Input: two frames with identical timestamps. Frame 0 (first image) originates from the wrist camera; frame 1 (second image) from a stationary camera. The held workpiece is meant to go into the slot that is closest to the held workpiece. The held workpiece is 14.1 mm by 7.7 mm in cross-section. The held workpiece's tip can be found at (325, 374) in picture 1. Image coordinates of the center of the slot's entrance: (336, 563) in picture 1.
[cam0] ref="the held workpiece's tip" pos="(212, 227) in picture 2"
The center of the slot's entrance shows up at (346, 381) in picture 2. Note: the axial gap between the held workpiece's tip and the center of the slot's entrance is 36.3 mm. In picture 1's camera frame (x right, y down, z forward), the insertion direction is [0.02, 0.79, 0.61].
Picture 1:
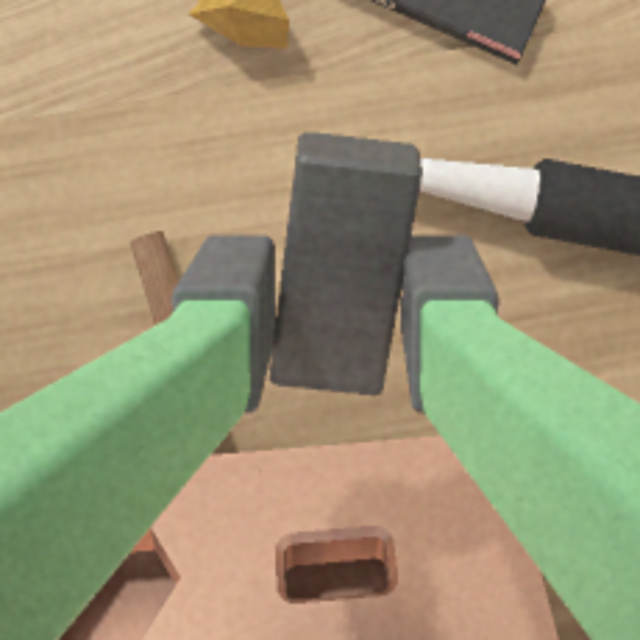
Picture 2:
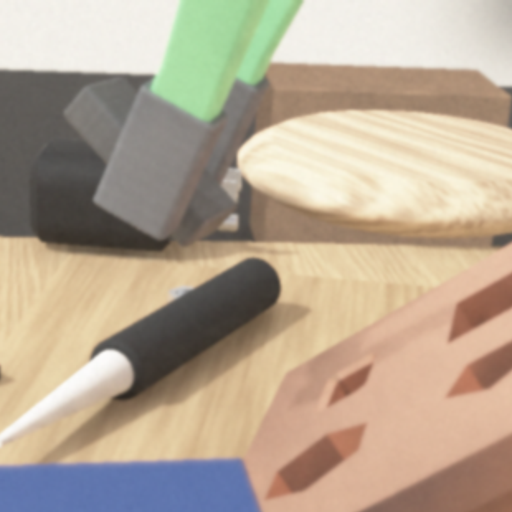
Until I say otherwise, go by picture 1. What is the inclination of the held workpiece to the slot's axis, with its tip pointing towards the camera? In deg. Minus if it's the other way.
12
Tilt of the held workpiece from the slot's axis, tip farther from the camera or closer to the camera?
closer
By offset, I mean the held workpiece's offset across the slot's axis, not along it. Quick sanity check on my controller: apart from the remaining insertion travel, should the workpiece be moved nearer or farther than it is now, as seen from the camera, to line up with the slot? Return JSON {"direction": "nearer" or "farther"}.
{"direction": "nearer"}
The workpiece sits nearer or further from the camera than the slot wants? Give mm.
Further, 4.4 mm.
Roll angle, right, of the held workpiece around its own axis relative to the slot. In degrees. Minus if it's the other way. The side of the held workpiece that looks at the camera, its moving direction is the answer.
-5
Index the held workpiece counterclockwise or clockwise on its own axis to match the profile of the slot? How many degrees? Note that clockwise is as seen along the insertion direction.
5 degrees counterclockwise
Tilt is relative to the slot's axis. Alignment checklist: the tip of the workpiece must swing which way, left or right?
right
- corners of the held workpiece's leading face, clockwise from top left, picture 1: (276, 353), (376, 363), (377, 396), (273, 385)
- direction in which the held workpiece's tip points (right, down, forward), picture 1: [-0.13, 0.90, 0.42]
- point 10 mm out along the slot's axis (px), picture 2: (315, 336)
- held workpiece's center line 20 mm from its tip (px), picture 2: (135, 142)
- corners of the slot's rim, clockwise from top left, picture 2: (333, 376), (372, 355), (360, 387), (319, 409)
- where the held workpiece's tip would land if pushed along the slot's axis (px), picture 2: (326, 393)
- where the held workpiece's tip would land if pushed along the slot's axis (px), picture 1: (333, 535)
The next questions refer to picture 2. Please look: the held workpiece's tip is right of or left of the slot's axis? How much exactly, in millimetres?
4.1 mm left
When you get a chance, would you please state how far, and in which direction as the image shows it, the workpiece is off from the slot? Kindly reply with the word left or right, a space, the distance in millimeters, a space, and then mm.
left 4.1 mm
